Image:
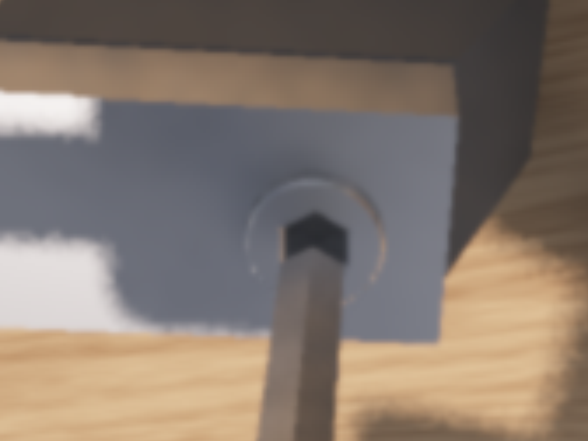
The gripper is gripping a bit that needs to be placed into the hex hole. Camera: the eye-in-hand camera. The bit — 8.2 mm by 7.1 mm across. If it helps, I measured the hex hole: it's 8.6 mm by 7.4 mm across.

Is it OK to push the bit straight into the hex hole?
Yes. It's lined up and straight, so guide it straight in.
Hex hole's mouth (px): (314, 247)
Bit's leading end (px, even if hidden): (312, 278)
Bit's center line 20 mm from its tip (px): (303, 374)
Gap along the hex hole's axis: 7.2 mm
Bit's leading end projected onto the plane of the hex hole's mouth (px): (315, 248)
